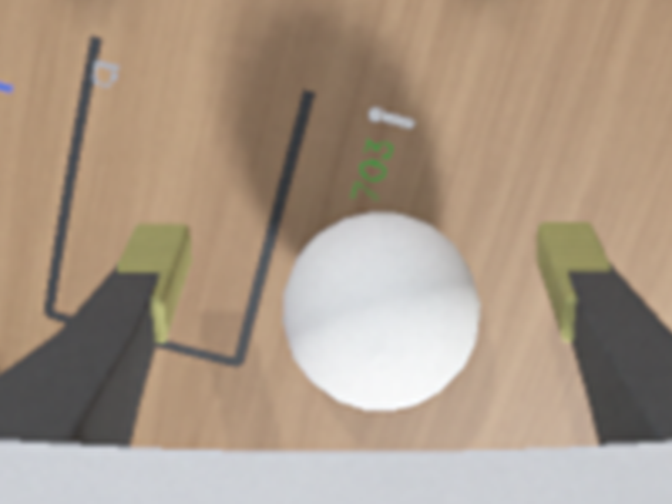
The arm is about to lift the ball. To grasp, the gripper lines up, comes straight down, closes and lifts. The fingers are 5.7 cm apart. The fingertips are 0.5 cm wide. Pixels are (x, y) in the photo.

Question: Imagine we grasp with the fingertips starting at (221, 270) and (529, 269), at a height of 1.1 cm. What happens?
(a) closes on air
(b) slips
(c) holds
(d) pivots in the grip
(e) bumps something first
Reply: c
